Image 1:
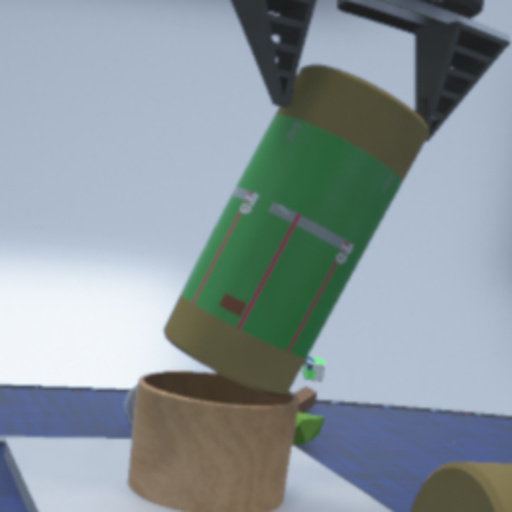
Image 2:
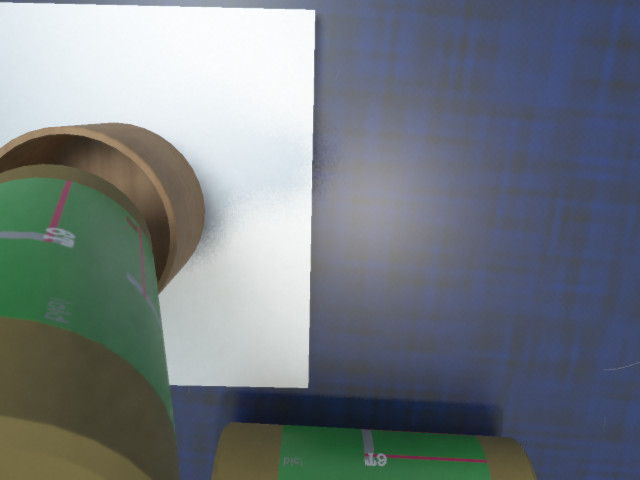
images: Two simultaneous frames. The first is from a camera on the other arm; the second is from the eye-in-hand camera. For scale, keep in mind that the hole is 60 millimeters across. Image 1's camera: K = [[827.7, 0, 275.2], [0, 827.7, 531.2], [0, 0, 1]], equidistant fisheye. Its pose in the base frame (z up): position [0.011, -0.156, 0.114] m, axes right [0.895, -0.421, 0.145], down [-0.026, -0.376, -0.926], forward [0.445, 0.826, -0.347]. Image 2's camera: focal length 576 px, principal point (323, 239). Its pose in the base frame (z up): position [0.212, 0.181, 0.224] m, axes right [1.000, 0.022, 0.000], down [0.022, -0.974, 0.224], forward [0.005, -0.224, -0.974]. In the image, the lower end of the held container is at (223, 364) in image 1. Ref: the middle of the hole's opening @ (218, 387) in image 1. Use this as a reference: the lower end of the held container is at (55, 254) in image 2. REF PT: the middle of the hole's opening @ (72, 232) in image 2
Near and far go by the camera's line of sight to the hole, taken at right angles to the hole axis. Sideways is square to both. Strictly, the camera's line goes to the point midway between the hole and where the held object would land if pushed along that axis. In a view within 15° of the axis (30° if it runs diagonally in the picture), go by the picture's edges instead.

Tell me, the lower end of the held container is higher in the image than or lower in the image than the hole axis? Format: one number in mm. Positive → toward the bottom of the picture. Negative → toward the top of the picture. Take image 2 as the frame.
3.3

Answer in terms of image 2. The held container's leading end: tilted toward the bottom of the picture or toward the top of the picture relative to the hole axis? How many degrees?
15° up

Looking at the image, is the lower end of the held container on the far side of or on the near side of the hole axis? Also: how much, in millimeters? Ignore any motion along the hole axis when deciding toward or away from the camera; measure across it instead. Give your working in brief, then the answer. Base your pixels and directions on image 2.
Image 2: leading end at (55, 254), hole at (72, 232)
Image 1: leading end at (223, 364), hole at (218, 387)
Let g be the gap along the axis, d the offset away from image 2's camera, and s the offset downward in image 2
s ≈ 3.3 mm
In image 2 it looks 7.1 mm out along the axis: 0.44 g + 0.9 d - 0.02 s = 7.1
In image 1 it looks 8.8 mm out along the axis: 0.98 g - 0.15 d - 0.12 s = 8.8
Solving: g = 9.9 mm, d = 3.1 mm
=> 3.1 mm to the far side

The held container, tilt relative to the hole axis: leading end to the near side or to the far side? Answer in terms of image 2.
Far side

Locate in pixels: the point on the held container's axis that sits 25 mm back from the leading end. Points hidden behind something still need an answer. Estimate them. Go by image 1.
(253, 307)

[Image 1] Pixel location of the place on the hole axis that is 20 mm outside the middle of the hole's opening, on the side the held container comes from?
(225, 337)

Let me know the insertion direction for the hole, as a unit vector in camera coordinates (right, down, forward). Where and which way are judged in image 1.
[-0.15, 0.93, 0.35]

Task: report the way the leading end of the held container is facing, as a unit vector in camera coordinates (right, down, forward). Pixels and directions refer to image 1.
[-0.46, 0.84, 0.29]

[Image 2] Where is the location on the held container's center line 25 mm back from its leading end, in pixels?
(44, 289)

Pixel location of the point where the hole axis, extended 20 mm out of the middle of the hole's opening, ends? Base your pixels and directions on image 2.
(41, 248)

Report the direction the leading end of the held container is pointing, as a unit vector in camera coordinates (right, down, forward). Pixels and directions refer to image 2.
[-0.31, -0.33, 0.89]

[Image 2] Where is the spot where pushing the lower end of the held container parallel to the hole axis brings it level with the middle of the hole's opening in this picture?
(69, 246)

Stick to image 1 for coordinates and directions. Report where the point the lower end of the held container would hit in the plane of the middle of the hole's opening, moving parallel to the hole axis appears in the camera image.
(220, 389)
